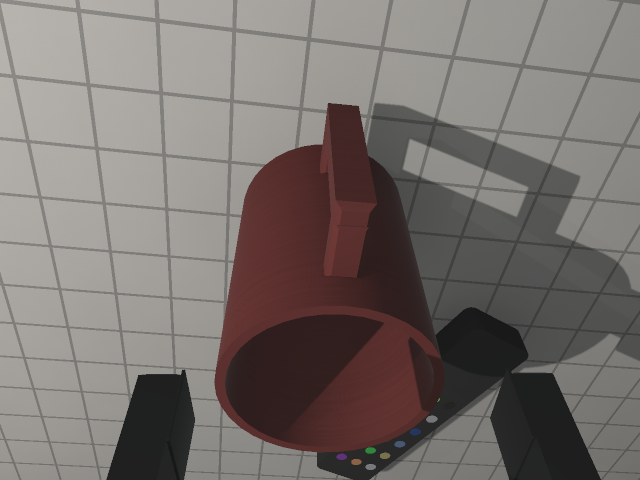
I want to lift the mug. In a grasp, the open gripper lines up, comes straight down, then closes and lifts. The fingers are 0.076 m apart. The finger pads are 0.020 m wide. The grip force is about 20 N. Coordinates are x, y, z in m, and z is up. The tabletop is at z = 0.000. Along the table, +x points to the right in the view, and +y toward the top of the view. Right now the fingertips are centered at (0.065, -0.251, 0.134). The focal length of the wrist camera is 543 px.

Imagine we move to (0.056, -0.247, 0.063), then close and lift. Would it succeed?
Yes

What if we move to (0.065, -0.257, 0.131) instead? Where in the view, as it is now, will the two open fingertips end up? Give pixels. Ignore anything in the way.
(196, 400) and (489, 399)

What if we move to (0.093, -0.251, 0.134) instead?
(306, 393) and (610, 392)

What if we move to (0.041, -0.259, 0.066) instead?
(160, 249) and (374, 249)

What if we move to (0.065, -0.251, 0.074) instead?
(221, 245) and (448, 246)

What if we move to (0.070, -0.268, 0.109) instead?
(230, 359) and (480, 358)

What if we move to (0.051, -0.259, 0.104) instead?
(165, 330) and (419, 329)
